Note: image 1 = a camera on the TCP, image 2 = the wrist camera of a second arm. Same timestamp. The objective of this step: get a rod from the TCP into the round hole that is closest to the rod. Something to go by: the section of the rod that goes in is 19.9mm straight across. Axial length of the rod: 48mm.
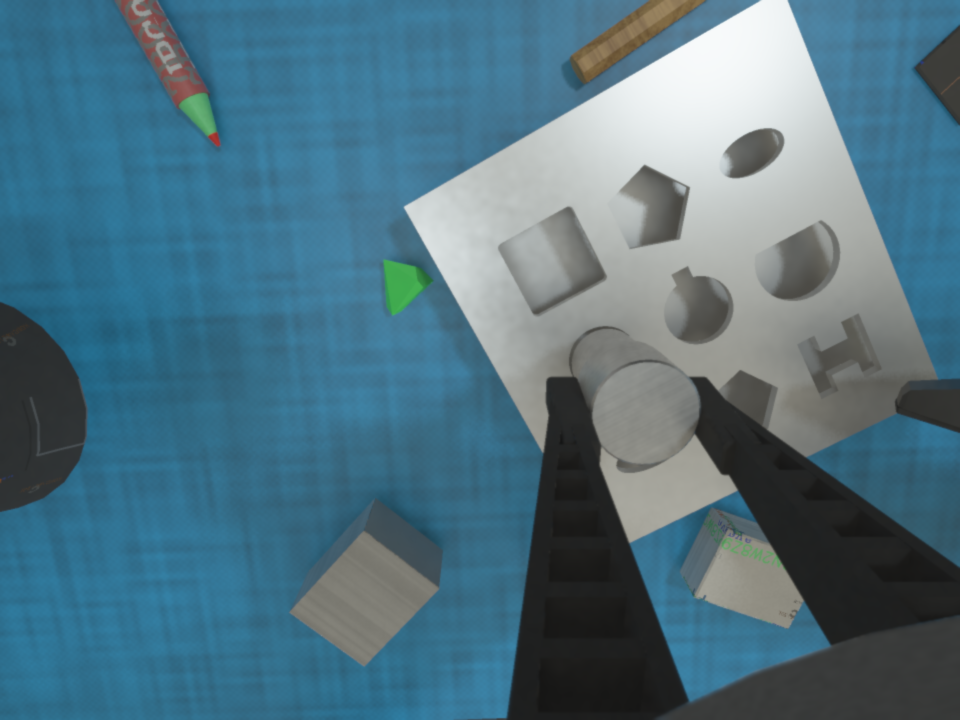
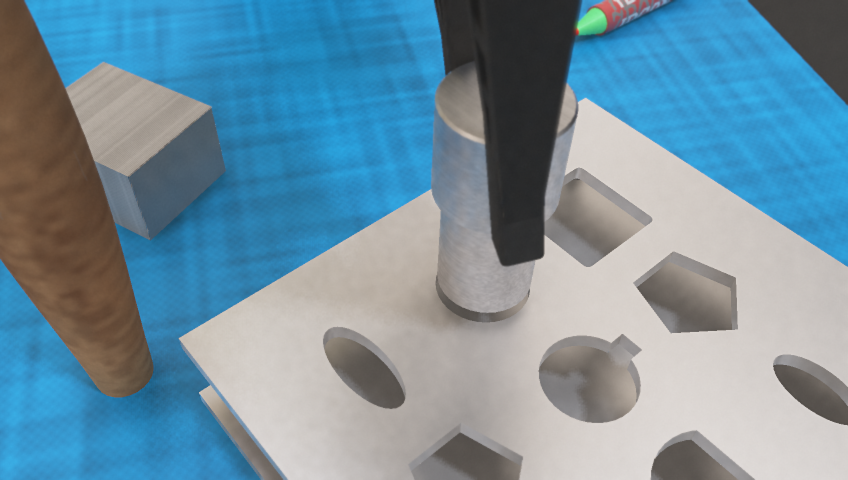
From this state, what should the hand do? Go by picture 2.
It's lined up and straight, so push it straight in.
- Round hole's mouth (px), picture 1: (603, 360)
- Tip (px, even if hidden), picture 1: (605, 361)
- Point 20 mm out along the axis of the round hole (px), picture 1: (617, 378)
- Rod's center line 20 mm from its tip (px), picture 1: (619, 380)
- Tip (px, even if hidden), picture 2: (483, 278)
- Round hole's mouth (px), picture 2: (482, 283)
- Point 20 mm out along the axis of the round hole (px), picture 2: (490, 219)
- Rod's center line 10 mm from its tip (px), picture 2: (487, 247)
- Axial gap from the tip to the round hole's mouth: 1.9 mm
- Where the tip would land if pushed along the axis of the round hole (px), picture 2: (483, 284)
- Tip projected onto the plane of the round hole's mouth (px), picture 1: (604, 360)
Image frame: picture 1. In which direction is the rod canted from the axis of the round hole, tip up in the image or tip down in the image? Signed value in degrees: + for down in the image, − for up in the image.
0.2
